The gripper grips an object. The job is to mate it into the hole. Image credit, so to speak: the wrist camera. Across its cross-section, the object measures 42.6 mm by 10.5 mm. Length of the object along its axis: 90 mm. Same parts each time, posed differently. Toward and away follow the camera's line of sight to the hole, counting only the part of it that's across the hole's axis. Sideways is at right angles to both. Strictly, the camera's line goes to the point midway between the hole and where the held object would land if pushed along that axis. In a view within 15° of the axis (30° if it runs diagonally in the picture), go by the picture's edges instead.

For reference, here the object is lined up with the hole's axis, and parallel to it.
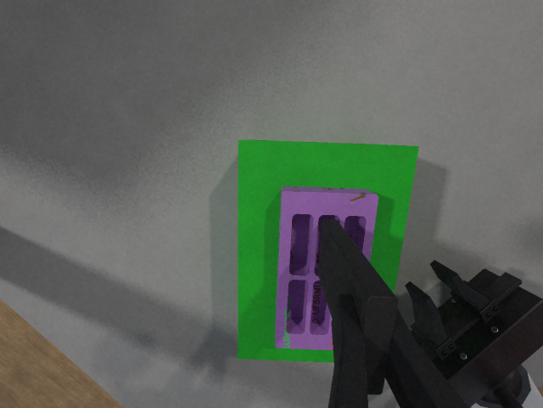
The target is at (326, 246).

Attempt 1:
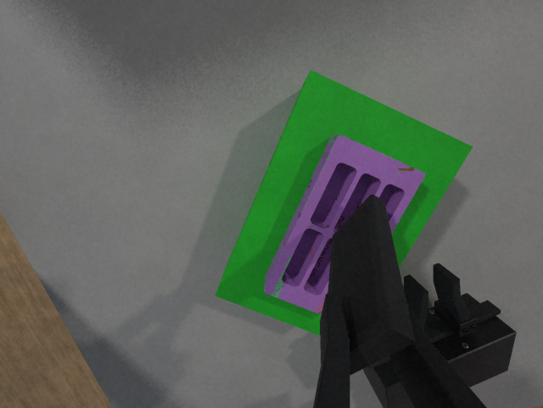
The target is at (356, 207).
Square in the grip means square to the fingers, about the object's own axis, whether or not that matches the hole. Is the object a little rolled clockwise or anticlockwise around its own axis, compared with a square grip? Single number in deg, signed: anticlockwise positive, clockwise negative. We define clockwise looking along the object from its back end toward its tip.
-25.2
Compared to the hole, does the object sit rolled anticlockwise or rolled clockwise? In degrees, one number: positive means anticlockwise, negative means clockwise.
-6.1
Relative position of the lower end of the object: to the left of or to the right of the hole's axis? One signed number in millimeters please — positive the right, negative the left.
-3
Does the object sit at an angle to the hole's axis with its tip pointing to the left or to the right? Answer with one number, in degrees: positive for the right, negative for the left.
13.3
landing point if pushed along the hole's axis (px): (352, 215)

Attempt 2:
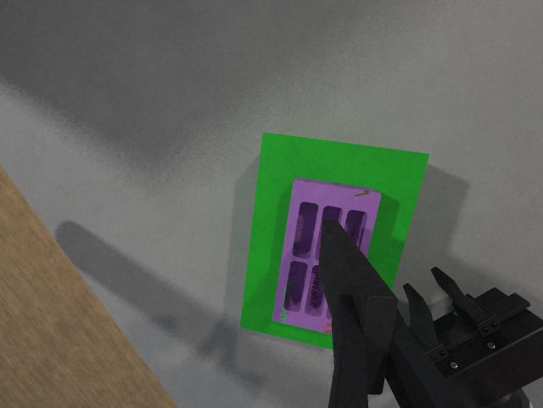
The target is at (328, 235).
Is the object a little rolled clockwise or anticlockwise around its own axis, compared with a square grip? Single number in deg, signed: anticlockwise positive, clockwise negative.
0.0
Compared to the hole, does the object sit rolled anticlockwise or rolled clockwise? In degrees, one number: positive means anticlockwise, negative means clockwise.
5.5
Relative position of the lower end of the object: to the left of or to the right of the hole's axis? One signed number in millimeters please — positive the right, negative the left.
-2
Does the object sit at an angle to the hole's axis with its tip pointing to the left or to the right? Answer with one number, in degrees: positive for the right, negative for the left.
-8.8
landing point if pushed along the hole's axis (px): (326, 236)

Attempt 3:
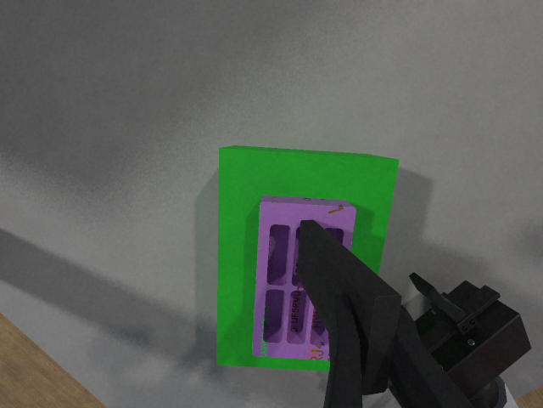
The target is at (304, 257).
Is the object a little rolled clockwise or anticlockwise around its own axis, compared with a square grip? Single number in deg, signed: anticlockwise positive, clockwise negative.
0.1
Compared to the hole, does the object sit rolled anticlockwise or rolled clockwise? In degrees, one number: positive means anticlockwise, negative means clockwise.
1.6
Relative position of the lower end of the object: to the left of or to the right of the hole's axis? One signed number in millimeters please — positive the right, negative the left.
3
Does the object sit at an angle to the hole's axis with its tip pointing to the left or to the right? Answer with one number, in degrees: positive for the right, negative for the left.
-11.0
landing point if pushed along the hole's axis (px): (305, 247)

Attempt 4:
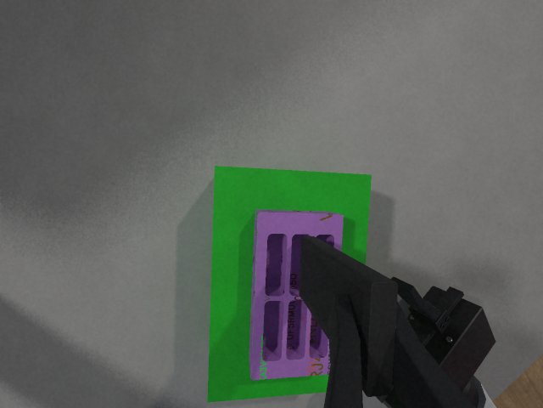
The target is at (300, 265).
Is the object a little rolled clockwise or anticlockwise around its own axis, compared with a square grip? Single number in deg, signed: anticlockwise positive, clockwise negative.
0.2
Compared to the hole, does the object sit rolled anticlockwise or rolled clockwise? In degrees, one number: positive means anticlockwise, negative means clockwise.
0.6
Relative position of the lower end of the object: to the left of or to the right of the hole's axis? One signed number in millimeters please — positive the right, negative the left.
2
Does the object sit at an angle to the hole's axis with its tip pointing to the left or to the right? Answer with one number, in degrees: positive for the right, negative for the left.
-0.5
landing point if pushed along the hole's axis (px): (302, 261)

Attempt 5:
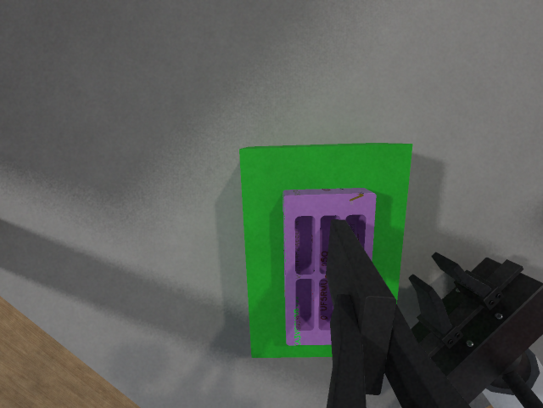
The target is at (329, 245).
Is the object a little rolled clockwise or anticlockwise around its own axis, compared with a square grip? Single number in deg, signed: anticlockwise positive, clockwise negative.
0.0
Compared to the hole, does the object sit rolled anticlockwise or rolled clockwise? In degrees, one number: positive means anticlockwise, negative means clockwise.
-3.7
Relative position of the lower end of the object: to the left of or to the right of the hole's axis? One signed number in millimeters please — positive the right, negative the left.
3
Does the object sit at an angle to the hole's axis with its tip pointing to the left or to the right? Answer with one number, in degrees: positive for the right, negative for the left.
3.6
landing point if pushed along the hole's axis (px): (332, 242)

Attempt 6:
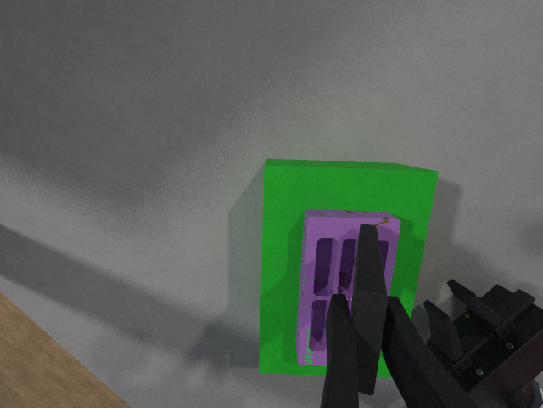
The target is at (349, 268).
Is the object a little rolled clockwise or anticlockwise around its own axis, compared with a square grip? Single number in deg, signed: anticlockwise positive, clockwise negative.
-0.2
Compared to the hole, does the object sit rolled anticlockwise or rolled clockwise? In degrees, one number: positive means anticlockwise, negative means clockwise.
0.0
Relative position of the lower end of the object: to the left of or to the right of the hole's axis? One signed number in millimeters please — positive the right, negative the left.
14
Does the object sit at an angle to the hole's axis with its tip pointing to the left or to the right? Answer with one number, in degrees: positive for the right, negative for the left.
14.0
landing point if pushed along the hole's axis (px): (360, 248)

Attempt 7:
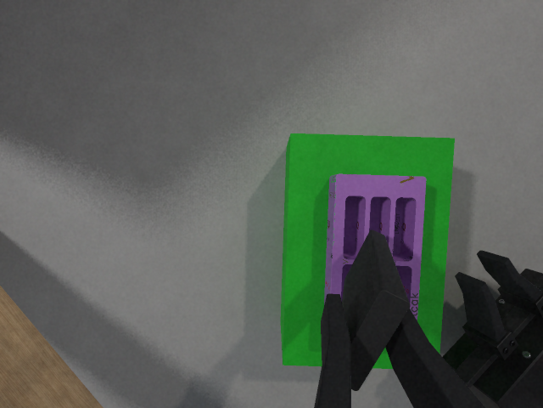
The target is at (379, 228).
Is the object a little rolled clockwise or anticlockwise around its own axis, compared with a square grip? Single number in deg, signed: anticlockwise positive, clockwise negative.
-19.8
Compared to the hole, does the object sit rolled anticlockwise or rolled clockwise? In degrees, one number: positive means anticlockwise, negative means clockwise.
-21.0
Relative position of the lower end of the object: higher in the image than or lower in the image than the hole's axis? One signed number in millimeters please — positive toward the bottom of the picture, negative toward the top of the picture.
24
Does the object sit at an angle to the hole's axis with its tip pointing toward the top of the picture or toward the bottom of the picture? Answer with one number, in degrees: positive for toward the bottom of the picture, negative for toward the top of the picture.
-13.2
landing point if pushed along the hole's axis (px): (358, 254)
